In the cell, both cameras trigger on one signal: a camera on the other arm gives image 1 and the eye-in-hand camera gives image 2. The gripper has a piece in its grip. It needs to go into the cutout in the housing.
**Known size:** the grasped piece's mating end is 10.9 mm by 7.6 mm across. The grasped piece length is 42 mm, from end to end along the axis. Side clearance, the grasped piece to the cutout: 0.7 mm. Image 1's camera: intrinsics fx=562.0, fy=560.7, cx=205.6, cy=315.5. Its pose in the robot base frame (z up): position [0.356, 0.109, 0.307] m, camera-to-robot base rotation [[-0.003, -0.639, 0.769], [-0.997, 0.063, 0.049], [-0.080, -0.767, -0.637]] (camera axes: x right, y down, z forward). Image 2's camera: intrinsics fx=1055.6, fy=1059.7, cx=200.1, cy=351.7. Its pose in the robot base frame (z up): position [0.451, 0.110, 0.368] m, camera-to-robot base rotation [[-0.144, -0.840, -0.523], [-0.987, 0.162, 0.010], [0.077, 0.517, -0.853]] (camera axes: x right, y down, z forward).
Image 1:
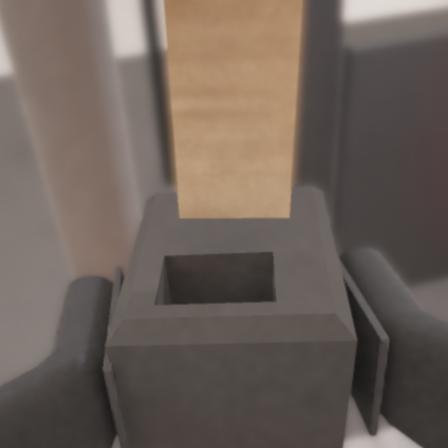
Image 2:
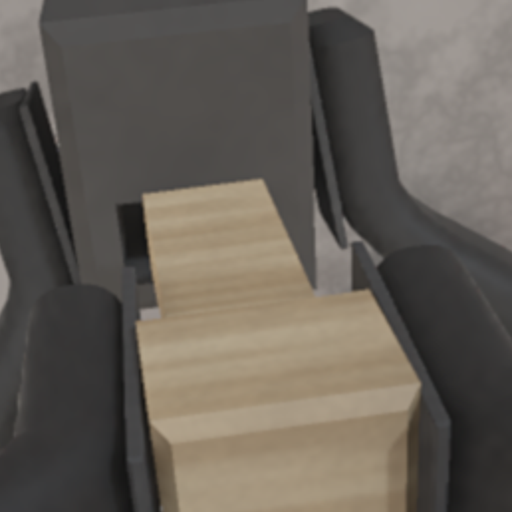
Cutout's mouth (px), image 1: (216, 277)
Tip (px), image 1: (234, 199)
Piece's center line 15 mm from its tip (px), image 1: (233, 45)
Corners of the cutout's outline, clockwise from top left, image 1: (164, 255), (273, 251), (276, 301), (154, 305)
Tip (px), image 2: (206, 225)
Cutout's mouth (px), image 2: (182, 239)
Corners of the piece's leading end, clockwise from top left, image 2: (142, 194), (262, 179), (266, 254), (152, 270)
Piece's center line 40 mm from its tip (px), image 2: (288, 498)
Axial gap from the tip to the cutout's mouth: 6.8 mm
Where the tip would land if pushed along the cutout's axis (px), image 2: (200, 196)
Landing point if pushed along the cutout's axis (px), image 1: (237, 253)
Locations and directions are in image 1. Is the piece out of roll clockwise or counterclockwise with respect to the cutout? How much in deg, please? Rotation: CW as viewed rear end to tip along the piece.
0°
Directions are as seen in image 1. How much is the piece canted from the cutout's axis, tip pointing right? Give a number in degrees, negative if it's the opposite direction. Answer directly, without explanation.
-2
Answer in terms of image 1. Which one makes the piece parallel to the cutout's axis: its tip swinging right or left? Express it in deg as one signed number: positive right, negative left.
2
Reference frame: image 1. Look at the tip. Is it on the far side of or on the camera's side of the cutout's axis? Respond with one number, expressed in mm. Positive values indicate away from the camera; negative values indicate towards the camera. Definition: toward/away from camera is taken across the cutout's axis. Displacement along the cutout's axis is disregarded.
4.2
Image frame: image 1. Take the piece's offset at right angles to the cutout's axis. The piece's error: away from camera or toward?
Away from the camera.
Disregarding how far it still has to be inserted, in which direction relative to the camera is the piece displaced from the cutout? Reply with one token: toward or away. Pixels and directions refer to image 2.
toward
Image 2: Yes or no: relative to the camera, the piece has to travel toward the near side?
No
